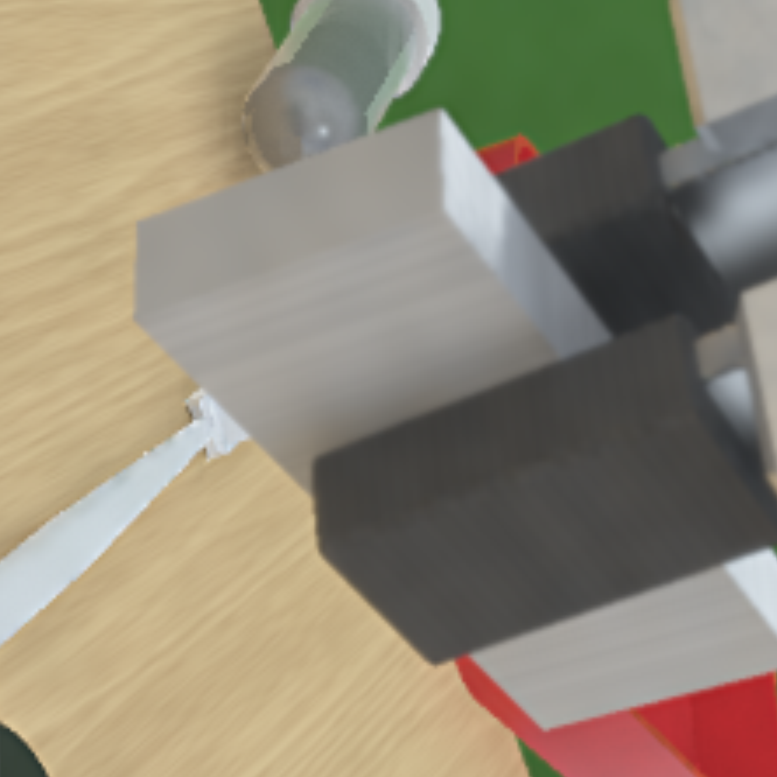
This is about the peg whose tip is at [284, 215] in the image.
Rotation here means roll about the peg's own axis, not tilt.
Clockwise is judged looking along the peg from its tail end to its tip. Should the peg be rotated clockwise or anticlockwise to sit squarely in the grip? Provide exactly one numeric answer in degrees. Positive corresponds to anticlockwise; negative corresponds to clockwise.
-4
